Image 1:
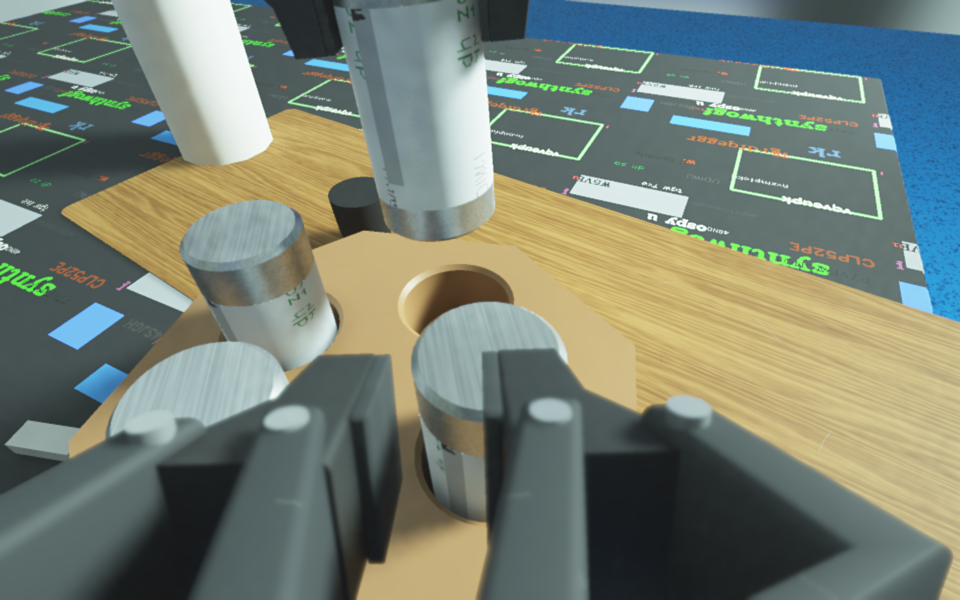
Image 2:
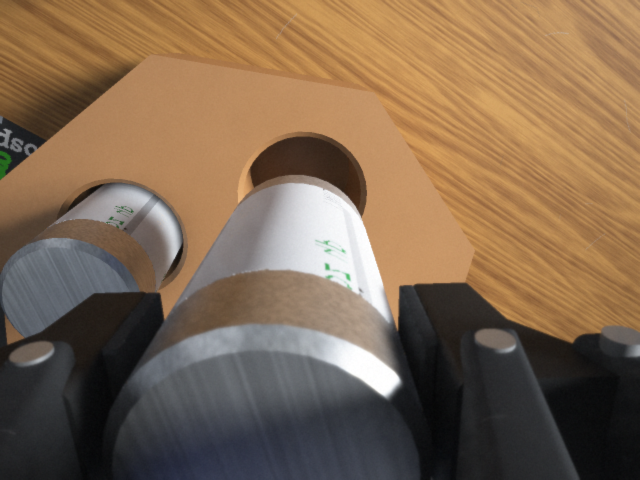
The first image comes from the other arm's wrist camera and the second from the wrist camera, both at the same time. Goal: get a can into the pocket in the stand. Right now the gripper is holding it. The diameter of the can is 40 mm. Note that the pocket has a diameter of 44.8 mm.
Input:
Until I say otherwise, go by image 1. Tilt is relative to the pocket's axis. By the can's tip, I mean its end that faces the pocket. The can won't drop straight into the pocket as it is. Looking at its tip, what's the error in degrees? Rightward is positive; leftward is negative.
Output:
+3°
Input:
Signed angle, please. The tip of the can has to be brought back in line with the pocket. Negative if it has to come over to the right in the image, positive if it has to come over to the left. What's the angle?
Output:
3°
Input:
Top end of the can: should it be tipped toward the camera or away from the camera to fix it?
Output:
toward
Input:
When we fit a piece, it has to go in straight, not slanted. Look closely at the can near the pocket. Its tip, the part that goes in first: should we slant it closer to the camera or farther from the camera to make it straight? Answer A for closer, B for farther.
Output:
B
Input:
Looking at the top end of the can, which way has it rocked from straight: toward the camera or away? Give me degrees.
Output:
Away from the camera, 4°
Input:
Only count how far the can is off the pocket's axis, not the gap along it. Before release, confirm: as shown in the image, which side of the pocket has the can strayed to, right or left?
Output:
Left
